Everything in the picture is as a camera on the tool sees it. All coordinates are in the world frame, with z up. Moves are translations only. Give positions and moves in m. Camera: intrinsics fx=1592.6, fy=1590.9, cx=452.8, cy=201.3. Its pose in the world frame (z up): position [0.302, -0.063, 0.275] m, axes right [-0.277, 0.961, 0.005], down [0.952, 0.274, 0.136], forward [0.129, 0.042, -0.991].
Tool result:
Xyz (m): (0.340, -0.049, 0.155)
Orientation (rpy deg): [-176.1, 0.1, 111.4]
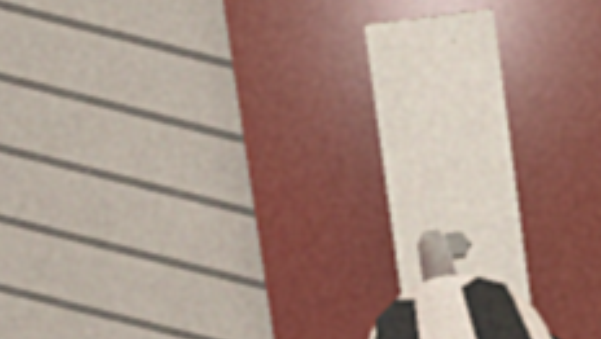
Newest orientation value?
[-176.1, 0.1, 111.4]
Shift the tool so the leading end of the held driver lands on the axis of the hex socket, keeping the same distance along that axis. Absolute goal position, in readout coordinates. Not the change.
(0.341, -0.045, 0.155)
